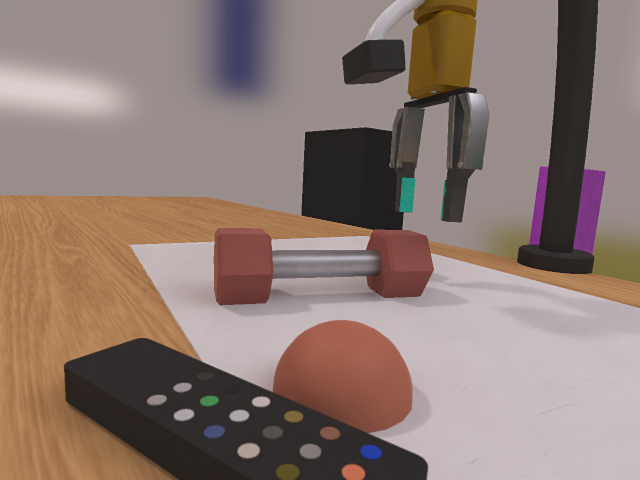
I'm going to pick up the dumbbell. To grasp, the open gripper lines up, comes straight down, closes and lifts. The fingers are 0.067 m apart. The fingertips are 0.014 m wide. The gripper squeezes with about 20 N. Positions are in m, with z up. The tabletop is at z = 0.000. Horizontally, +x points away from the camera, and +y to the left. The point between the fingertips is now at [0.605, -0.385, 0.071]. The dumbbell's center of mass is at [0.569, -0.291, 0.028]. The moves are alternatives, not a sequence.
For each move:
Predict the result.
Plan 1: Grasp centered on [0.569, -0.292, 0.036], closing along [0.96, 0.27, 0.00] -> It slips out of the fingers as they lift.
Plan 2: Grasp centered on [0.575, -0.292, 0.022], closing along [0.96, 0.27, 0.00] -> It's held firmly, and lifts cleanly.
